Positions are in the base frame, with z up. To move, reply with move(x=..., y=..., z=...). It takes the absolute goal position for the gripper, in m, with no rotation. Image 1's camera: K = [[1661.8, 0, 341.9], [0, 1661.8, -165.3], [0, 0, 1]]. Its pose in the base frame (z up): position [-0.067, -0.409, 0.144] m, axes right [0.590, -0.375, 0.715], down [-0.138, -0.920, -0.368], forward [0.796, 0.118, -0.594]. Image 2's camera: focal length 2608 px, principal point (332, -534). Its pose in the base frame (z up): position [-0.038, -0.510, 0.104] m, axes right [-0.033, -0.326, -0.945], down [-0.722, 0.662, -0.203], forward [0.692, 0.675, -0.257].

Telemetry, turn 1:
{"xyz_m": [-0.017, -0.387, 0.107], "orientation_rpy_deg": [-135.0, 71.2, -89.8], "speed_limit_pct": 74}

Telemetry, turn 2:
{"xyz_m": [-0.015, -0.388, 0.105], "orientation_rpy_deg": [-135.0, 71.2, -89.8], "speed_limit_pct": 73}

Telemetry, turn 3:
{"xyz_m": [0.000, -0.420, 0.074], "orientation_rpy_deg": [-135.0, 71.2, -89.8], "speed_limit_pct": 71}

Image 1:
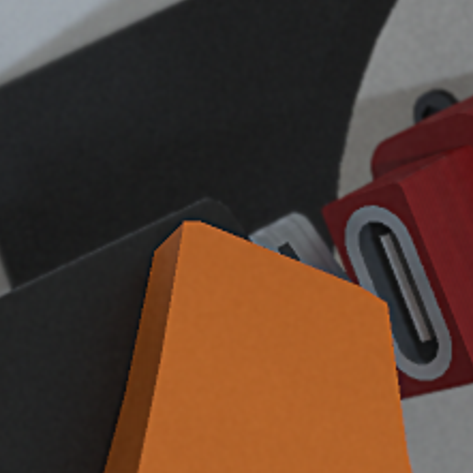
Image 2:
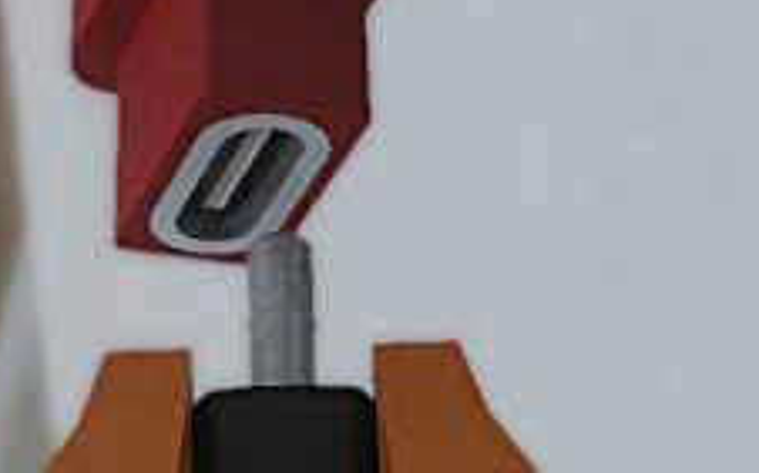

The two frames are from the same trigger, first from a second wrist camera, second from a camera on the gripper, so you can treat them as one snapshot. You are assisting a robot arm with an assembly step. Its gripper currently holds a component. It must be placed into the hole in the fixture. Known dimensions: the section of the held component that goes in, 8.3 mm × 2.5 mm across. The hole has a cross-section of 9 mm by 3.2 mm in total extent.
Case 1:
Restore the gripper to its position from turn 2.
move(x=-0.015, y=-0.388, z=0.105)
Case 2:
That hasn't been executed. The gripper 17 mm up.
move(x=0.000, y=-0.420, z=0.091)
